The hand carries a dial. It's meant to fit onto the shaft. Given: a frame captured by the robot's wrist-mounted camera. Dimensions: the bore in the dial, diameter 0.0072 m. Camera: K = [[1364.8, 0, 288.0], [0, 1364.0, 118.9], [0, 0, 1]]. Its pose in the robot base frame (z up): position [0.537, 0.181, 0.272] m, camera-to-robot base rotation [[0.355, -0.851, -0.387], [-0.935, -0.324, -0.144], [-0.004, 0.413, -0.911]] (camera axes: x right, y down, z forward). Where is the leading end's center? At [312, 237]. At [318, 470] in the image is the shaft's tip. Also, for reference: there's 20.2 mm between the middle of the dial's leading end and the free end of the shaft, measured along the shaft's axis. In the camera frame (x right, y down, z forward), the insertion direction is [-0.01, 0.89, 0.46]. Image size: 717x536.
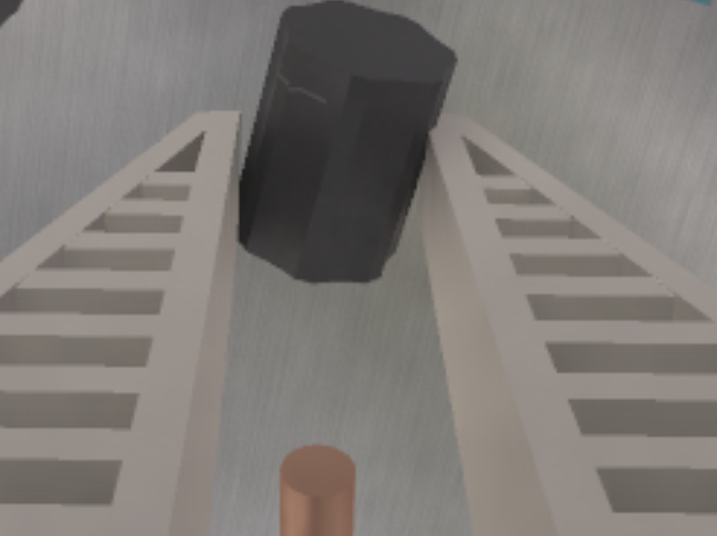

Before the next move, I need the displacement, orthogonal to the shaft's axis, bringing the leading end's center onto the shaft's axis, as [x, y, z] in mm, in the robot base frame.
[-0.1, -0.9, 7.7]

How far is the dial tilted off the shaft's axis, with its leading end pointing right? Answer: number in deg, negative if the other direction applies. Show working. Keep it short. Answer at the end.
Leading end at [312, 237]
10 mm back along its center line: [339, 142]
If it were straight, that would be at [314, 139]
The difference has a component of 25.0 px right
At about 11.6 px/mm, that's 25.0 / 11.6 = 2.2 mm
Its back end leans asin(2.2 / 10) = 13° that way, so its leading end points left
=> -13

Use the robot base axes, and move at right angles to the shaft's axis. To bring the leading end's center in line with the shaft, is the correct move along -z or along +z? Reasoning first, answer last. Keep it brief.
Move right ≈ 1.1 mm, along [0.34, -0.94, 0.03]
Move to the far side ≈ -7.7 mm, along [0.06, -0.01, -1.00]
z: 1.1 × 0.03 + -7.7 × -1.0 = 7.7 mm
=> +z

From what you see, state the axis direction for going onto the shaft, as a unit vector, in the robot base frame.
[-0.94, -0.34, -0.05]

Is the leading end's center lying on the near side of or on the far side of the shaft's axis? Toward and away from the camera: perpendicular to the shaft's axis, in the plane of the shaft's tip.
Far side

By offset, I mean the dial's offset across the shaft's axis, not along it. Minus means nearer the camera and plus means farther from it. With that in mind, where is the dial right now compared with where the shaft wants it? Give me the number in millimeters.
+7.7 mm

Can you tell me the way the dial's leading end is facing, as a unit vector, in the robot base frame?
[-0.99, -0.13, -0.06]

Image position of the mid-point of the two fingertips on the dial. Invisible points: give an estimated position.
[330, 161]

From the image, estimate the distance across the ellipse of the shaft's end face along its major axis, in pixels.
76

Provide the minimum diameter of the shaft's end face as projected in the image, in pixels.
52

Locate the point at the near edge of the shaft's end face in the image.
[317, 496]

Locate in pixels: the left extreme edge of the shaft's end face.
[280, 468]

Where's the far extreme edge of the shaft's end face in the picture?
[318, 444]

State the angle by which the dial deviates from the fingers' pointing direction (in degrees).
82

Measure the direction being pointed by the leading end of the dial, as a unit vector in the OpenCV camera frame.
[-0.23, 0.86, 0.45]

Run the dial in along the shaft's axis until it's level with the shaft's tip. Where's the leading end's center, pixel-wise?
[308, 414]

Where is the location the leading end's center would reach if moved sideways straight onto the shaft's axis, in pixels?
[323, 286]
